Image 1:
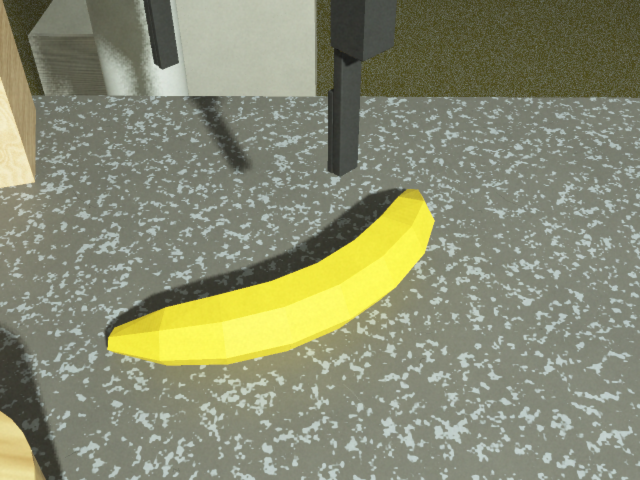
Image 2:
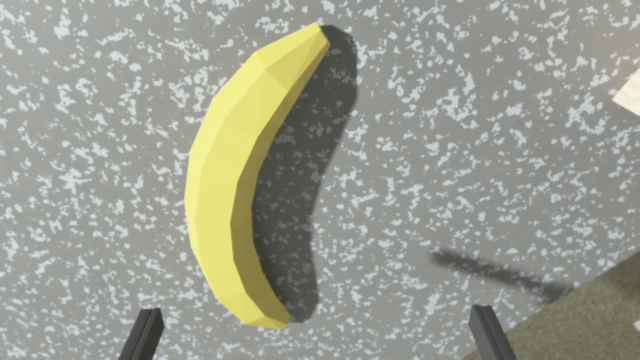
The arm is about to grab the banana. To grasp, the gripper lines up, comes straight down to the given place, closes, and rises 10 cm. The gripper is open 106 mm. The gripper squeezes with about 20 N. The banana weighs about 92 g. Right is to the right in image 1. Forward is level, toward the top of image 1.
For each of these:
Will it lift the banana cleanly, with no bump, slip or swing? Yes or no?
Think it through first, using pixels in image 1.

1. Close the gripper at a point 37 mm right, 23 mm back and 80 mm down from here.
Open fingertips: (260, 234) and (423, 353)
Their height above the table: 8 mm
Way in: clear.
The fingers overlap it by 20 mm from their tips.
Width at the pads: 32 mm
Once gripped, the pads press on it head-on.
Weight: about 92 g
Center of mass: (315, 285), 12 mm horizontally from the middle of where it's gripped
The pads can hold that.
Answer: Yes
